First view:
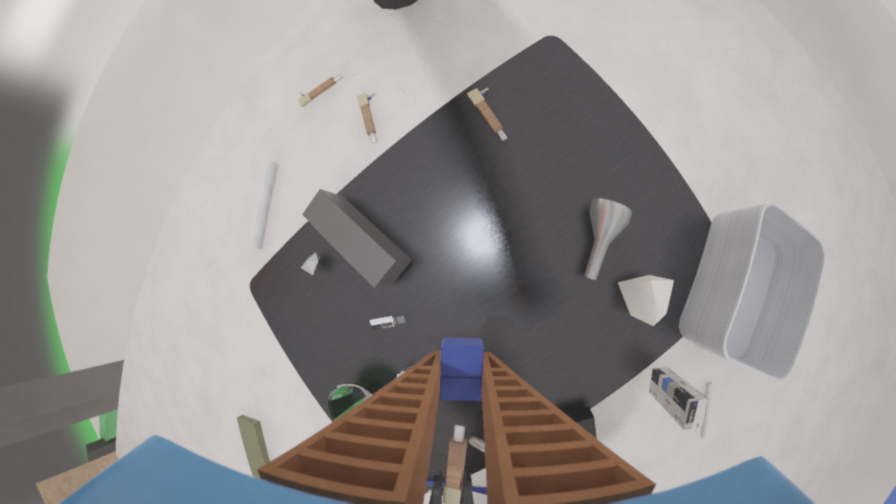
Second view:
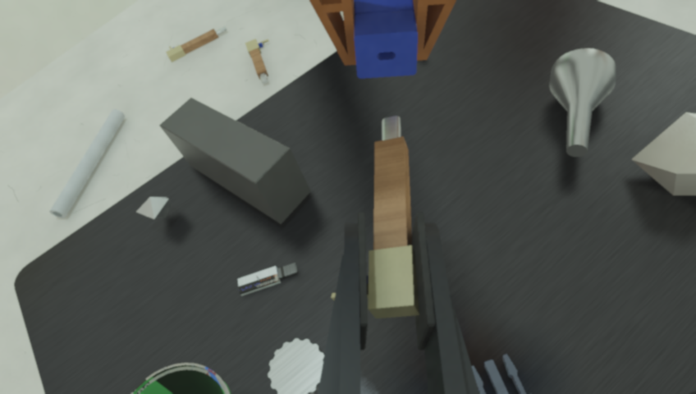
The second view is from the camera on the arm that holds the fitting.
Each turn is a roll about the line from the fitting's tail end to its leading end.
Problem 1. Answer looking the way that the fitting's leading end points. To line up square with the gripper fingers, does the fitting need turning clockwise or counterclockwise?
Clockwise
